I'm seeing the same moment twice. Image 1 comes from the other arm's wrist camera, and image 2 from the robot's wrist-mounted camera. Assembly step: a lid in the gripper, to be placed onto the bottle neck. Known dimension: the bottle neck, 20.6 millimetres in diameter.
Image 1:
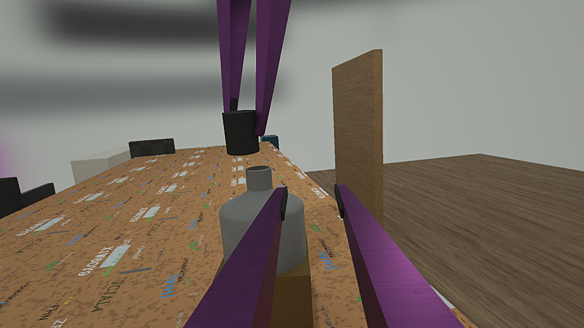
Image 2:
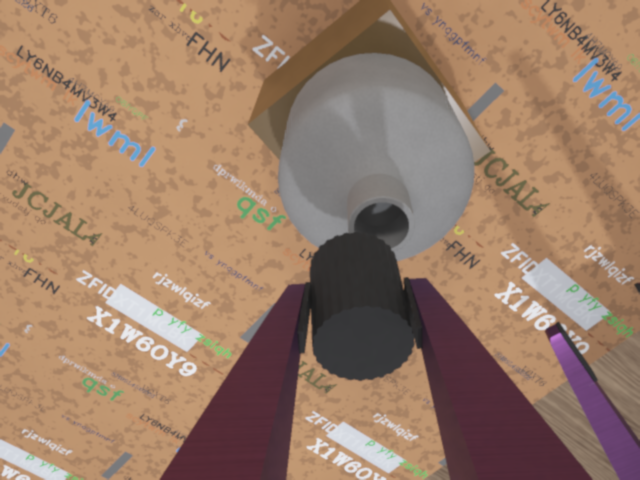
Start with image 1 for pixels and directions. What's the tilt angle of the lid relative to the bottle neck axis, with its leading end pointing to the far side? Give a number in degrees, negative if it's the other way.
5
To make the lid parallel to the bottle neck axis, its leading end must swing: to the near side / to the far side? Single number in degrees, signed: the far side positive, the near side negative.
-5
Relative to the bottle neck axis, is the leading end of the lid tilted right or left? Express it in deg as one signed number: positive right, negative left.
1
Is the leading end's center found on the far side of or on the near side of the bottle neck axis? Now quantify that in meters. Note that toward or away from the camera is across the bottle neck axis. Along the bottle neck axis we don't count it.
far side, 0.0024 m
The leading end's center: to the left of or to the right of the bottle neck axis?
left
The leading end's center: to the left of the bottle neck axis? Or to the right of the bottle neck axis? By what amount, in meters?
left, 0.0104 m
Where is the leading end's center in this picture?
(243, 151)
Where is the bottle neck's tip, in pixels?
(258, 168)
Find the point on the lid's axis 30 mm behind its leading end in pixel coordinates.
(239, 113)
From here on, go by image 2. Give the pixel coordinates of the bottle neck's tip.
(381, 226)
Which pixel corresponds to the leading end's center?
(353, 268)
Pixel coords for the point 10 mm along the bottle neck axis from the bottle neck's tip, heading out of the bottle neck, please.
(383, 243)
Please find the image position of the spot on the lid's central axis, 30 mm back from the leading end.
(362, 341)
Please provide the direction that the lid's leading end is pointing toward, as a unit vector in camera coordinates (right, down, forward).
[-0.03, -0.56, 0.83]
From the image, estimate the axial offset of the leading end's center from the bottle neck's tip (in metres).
0.0138 m
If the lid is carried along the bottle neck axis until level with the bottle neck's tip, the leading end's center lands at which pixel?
(352, 243)
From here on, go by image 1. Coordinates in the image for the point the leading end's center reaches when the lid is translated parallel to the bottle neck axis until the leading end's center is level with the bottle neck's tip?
(245, 168)
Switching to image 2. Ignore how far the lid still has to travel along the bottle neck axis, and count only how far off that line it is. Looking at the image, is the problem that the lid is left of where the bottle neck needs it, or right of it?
It's left of it.
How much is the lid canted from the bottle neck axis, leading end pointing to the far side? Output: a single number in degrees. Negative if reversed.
-4
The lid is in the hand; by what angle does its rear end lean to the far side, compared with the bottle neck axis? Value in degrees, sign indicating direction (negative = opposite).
4
